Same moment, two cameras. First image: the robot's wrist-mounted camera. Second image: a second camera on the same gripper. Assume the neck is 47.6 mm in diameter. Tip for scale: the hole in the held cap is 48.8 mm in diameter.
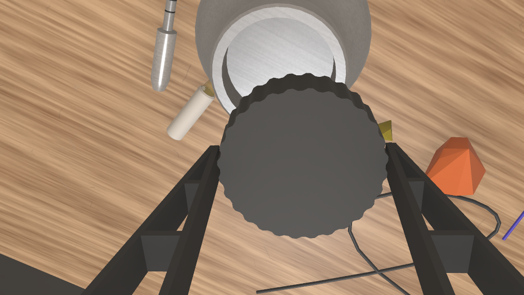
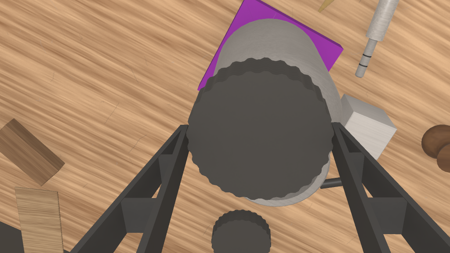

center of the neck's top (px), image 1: [278, 75]
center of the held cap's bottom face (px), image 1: [300, 148]
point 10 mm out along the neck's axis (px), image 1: [277, 85]
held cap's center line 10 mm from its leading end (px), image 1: [301, 161]
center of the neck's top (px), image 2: [276, 163]
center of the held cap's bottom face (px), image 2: [259, 122]
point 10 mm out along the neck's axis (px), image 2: [277, 175]
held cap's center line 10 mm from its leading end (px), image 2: [259, 134]
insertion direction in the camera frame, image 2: [0.07, -0.42, 0.90]
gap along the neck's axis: 8.3 mm
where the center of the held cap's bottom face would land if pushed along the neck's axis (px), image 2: [259, 114]
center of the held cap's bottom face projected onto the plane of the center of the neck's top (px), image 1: [300, 137]

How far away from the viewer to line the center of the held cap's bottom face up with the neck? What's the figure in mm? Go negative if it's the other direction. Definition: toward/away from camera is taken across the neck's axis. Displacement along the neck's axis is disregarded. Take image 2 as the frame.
24.4

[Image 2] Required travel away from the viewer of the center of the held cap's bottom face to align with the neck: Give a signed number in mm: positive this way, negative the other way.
24.4

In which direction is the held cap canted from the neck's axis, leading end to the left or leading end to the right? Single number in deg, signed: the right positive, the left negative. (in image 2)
1

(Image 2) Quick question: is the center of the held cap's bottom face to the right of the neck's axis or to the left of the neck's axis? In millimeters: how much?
left, 6.0 mm

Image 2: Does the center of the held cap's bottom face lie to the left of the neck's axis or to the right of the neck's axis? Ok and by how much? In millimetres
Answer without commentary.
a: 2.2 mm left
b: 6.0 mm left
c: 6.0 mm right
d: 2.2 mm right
b
